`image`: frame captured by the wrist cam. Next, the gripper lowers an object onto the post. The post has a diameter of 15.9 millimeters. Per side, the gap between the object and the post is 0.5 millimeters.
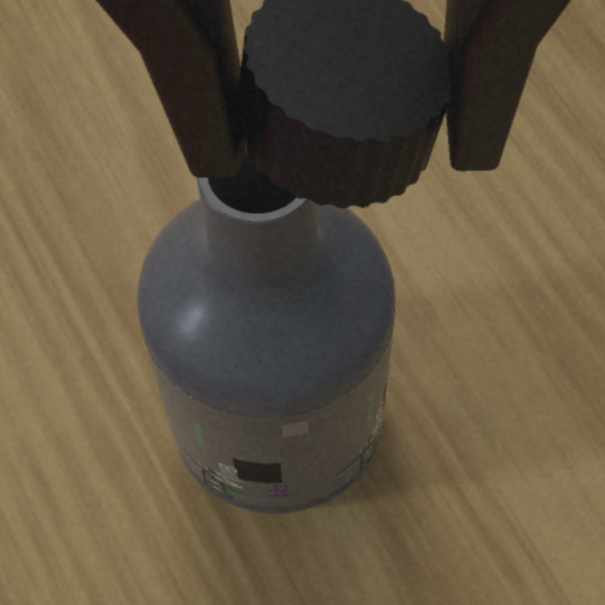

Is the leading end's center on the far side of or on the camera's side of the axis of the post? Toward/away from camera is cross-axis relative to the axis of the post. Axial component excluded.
camera's side
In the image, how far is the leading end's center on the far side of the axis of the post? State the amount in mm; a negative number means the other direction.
-9.0
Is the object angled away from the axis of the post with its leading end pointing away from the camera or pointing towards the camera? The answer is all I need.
towards
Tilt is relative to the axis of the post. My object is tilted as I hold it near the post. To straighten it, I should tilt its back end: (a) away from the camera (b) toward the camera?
b
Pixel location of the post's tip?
(256, 172)
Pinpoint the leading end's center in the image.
(335, 128)
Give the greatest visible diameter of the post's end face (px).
121
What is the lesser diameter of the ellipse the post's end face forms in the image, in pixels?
98
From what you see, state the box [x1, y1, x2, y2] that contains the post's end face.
[196, 124, 316, 223]
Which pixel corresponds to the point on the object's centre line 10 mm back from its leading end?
(349, 65)
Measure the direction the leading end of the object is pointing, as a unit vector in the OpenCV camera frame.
[-0.23, 0.45, 0.86]
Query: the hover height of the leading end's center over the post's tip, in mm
20.6
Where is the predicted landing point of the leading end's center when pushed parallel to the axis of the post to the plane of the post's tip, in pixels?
(334, 228)
